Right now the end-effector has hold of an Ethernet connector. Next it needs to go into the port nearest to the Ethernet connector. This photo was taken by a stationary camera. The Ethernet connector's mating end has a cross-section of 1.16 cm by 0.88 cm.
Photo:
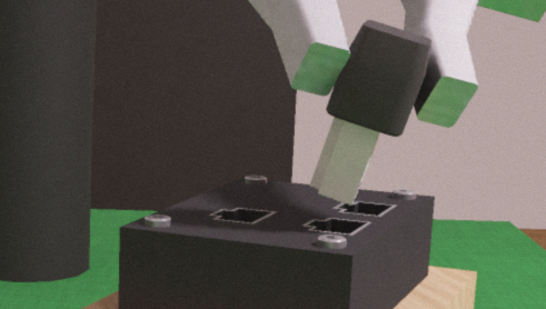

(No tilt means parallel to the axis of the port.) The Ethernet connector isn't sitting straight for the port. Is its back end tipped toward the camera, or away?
Toward

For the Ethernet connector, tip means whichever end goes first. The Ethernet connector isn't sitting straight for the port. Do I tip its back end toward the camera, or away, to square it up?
Away

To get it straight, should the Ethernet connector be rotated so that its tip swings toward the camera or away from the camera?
Toward the camera

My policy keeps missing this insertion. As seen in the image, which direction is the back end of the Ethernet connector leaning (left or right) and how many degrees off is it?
Right, 16 degrees

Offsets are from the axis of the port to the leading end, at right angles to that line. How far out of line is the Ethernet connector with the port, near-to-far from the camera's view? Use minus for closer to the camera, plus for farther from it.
-2.6 mm

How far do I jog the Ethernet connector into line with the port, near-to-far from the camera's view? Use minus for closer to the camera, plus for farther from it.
+2.6 mm

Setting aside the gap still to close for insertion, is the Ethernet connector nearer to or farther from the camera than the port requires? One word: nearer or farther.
nearer

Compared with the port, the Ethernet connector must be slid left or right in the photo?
Right
